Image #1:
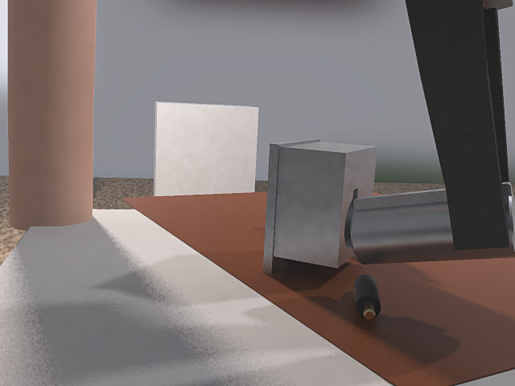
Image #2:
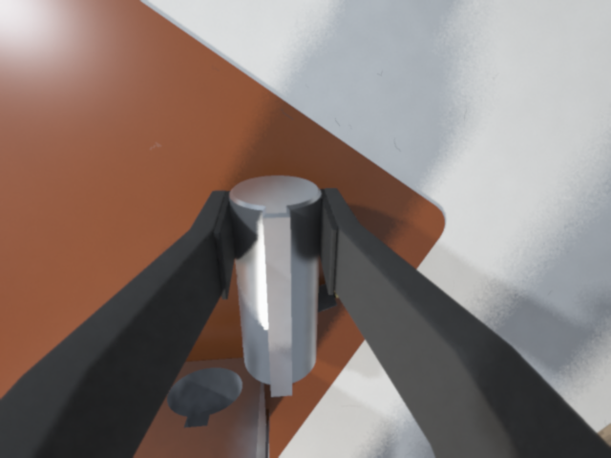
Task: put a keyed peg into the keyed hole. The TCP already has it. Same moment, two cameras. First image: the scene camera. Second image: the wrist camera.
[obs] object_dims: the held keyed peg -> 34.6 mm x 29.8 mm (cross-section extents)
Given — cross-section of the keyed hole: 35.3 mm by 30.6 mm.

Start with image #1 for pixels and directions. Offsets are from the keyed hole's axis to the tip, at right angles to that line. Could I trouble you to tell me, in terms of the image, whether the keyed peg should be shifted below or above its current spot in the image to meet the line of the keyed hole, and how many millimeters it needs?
Above, 6.5 mm
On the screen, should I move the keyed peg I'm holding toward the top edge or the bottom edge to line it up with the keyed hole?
top
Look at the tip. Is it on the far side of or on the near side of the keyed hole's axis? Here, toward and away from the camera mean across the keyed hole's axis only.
near side
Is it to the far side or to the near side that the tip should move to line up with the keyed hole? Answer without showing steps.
far side
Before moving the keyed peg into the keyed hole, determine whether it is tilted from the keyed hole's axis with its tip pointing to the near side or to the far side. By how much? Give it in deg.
4° to the far side
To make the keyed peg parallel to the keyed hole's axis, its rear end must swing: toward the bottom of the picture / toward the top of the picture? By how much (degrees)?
13° down
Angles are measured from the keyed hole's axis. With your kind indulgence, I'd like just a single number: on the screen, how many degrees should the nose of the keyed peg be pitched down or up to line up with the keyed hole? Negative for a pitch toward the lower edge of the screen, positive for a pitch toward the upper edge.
+13°
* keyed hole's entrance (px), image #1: (353, 222)
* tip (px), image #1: (359, 235)
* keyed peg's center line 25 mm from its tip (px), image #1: (407, 232)
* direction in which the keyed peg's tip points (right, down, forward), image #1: [-0.87, 0.10, 0.48]
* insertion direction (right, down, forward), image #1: [-0.89, -0.12, 0.44]
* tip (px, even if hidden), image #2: (280, 356)
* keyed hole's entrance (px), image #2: (205, 390)
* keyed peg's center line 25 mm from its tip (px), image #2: (279, 309)
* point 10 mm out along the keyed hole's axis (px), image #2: (203, 369)
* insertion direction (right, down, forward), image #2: [0.02, 0.97, 0.23]
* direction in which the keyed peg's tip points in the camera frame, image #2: [-0.01, 0.90, 0.44]
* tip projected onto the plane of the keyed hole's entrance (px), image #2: (281, 385)
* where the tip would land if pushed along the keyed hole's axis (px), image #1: (334, 231)
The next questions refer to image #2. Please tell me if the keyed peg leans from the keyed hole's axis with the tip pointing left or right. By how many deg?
1° right
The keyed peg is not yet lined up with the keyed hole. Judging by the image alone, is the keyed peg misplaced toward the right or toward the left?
Toward the right
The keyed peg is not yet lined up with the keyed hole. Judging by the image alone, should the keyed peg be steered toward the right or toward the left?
Toward the left
